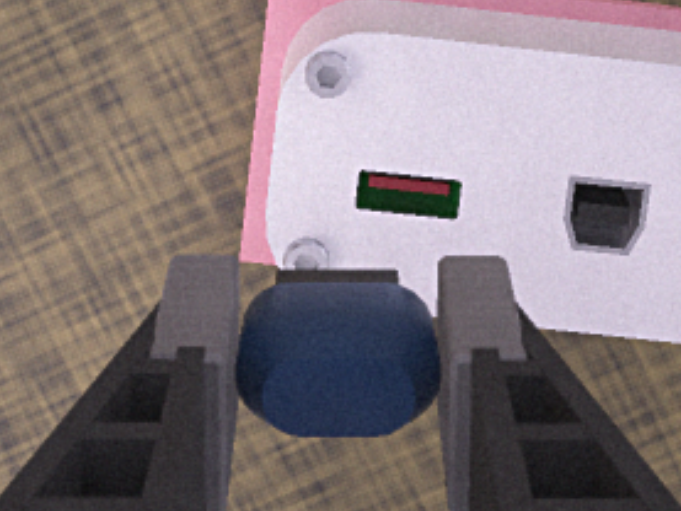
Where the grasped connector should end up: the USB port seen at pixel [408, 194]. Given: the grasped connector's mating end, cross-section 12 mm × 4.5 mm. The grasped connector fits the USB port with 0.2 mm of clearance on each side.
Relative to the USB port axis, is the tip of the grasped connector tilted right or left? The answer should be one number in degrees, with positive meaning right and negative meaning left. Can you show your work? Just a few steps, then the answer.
Tip at (337,291)
20 mm back along its center line: (338,359)
If it were straight, that would be at (336,386)
The difference has a component of 2.7 px right
At about 11.54 px/mm, that's 2.7 / 11.54 = 0.2 mm
Its back end leans asin(0.2 / 20) = 1° that way, so its tip points left
Final answer: -1

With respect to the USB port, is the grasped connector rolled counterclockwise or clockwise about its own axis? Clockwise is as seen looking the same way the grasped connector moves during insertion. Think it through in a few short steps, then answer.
Across its tip, its midline runs from (276,291) to (398,291)
Matched to the USB port, that would run from (276,284) to (397,297)
So it's rolled about 6° counterclockwise
Final answer: counterclockwise

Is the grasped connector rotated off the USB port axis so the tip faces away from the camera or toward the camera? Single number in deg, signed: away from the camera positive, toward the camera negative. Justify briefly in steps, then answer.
If it were straight, the grasped connector would be seen about 23° from end-on
It's seen about 16° from end-on
Its back end leans 23 - 16 = 7° toward the camera, so its tip points away from the camera
Final answer: 7

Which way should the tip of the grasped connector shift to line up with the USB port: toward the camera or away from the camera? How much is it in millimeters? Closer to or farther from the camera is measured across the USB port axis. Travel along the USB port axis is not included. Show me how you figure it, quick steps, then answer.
Tip at (337,291), USB port at (408,194)
Gap along the axis ≈ 36.1 mm
Pushed straight in, it lands at (337,166)
Its miss has a component of 32.0 px toward the camera
Scale that way ≈ 8.05 px/mm
Offset = 32.0 / 8.05 = 4.0 mm
Final answer: 4.0 mm away

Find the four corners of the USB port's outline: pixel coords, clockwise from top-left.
(359,169), (462,180), (457,220), (354,209)

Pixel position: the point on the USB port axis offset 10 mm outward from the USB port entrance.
(411,226)

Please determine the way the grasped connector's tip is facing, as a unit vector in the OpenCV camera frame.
[-0.01, -0.01, 1.00]

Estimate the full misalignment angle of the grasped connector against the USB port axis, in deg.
7
